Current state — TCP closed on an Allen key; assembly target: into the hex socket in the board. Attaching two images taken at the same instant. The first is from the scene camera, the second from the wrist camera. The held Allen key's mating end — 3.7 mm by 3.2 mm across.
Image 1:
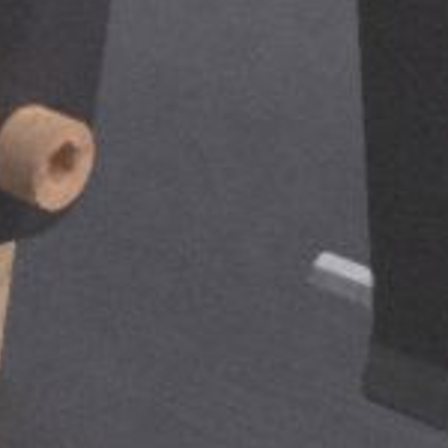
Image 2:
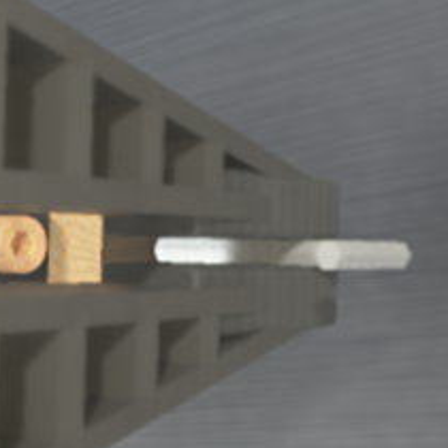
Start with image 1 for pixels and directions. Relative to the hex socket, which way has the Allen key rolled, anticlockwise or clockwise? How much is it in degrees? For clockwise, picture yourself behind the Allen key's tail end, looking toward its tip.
0°
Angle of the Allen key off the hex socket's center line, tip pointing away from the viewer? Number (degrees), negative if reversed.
0
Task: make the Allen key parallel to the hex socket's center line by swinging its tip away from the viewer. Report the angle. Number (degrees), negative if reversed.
0
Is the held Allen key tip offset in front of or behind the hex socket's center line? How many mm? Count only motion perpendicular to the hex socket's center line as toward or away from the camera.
0.0 mm
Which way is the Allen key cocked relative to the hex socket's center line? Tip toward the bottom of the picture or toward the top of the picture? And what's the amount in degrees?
0°
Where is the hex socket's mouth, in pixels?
(63, 165)
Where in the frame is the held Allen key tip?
(319, 269)
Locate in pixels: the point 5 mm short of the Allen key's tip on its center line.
(365, 287)
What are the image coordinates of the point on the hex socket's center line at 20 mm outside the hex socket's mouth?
(225, 230)
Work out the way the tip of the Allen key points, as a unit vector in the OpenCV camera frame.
[-0.72, -0.31, 0.62]
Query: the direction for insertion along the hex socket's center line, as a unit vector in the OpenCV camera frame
[-0.71, -0.32, 0.63]
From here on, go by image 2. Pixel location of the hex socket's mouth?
(23, 244)
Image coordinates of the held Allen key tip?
(162, 249)
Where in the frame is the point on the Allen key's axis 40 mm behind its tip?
(397, 255)
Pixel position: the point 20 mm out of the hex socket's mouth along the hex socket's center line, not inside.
(110, 247)
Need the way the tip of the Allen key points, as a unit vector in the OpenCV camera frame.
[-0.84, -0.01, 0.55]
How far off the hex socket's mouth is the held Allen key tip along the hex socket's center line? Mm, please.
30.9 mm
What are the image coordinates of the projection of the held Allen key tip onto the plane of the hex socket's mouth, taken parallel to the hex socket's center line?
(24, 244)
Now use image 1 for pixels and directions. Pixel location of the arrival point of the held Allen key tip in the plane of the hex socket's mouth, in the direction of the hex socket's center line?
(63, 167)
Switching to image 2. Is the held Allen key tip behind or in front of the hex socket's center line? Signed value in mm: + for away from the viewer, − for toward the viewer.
0.1
